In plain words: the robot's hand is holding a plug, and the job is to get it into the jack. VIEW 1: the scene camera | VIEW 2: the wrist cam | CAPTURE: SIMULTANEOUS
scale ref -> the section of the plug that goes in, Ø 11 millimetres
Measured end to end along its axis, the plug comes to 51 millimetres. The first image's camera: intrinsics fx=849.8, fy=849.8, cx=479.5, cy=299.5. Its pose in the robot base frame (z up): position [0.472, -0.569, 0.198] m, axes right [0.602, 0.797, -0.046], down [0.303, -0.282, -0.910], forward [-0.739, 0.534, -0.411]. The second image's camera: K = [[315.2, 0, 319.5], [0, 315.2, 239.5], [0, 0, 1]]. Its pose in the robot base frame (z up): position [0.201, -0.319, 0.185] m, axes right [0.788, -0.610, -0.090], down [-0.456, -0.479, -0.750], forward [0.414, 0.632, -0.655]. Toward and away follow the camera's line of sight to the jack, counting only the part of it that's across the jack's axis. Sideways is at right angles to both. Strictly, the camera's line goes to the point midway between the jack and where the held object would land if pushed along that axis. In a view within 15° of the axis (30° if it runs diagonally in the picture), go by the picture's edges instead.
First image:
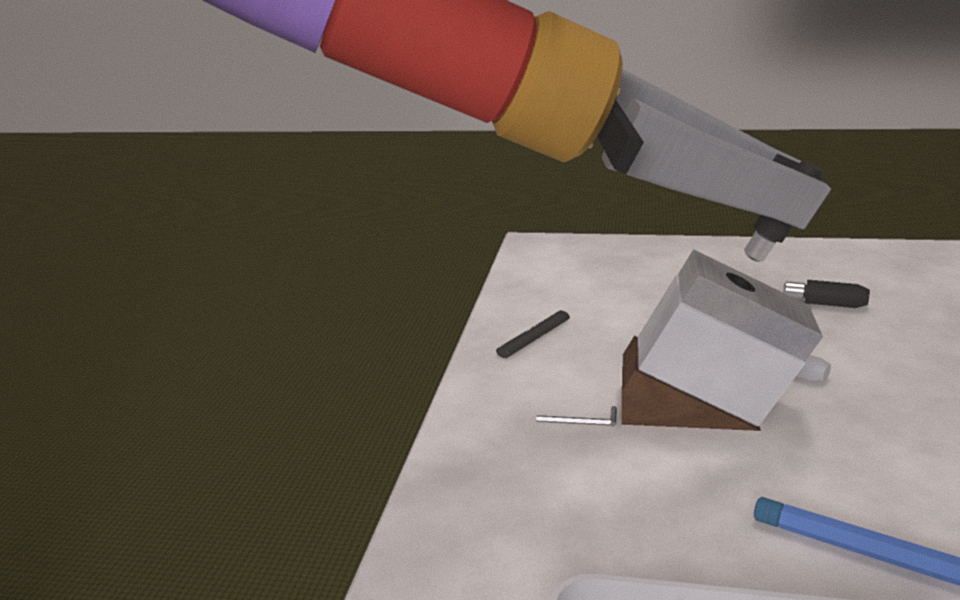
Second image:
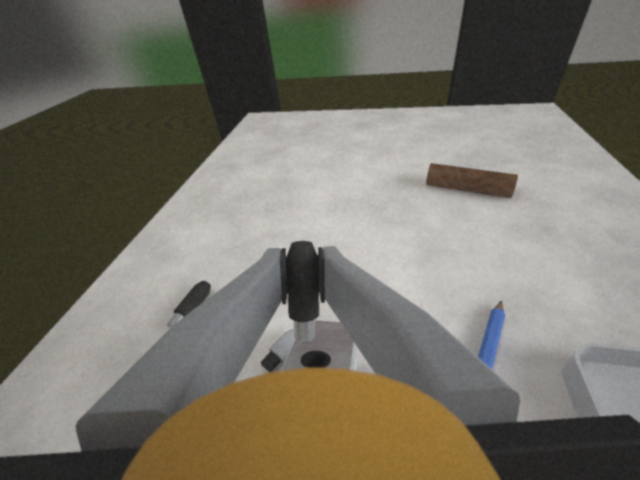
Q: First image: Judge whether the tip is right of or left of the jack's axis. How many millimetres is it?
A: 1.8 mm left
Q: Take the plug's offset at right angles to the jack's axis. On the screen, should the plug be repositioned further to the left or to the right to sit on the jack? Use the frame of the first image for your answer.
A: It should be repositioned further to the right.
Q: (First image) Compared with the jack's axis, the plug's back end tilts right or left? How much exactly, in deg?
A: 0°
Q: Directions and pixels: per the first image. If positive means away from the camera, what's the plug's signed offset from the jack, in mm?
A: +5.3 mm
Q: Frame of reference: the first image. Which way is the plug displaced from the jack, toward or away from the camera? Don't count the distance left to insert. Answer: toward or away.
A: away
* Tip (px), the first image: (752, 257)
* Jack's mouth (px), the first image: (740, 282)
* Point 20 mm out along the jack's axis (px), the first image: (763, 248)
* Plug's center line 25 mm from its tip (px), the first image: (780, 214)
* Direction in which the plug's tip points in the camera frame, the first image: [-0.40, 0.80, 0.44]
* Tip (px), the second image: (304, 338)
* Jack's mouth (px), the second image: (315, 359)
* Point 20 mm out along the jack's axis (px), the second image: (314, 325)
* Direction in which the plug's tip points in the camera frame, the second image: [0.02, 0.97, 0.25]
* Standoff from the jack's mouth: 11.9 mm
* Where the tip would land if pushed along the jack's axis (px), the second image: (305, 358)
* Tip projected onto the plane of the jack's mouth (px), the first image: (739, 277)
